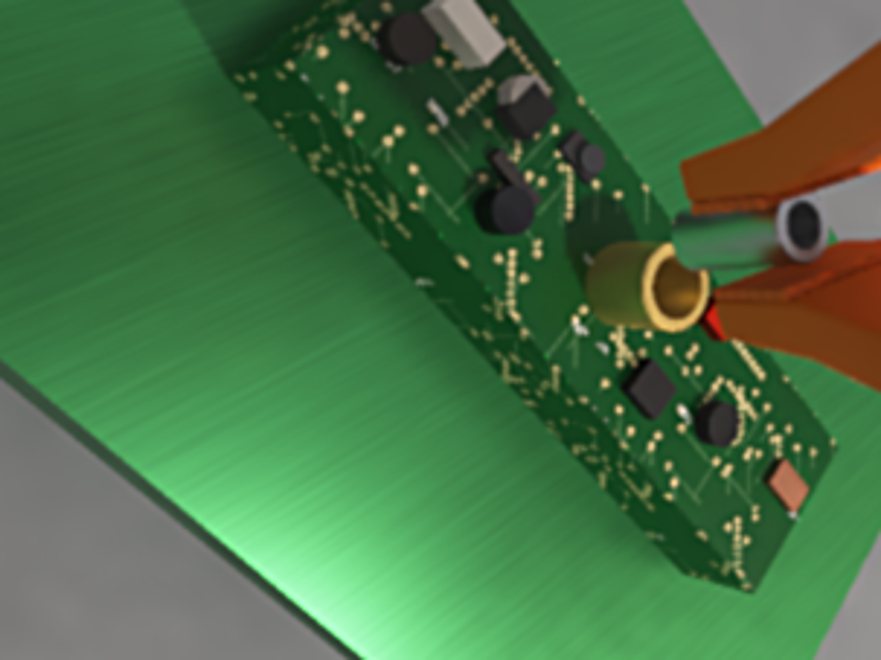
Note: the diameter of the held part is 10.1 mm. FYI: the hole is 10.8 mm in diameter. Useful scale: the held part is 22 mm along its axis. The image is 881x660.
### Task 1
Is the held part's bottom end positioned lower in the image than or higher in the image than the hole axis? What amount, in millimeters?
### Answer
Higher, 8 mm
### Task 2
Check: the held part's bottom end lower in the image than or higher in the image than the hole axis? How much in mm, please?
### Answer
Higher, 8 mm
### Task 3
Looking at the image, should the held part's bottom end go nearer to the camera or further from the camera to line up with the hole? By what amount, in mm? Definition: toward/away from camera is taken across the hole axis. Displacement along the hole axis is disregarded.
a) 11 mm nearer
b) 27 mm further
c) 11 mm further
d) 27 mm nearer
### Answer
c
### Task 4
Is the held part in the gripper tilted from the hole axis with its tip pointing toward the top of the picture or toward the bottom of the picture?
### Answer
Down
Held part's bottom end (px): (698, 237)
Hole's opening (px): (677, 286)
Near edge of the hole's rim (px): (651, 287)
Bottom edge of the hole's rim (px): (676, 320)
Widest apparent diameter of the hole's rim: 67 px
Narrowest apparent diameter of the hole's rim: 50 px
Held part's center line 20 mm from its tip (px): (794, 226)
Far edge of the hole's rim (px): (702, 286)
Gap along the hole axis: 17 mm
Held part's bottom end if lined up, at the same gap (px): (750, 289)
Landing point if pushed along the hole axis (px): (626, 237)
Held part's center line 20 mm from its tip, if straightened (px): (799, 236)
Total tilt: 5 deg
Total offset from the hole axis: 13 mm
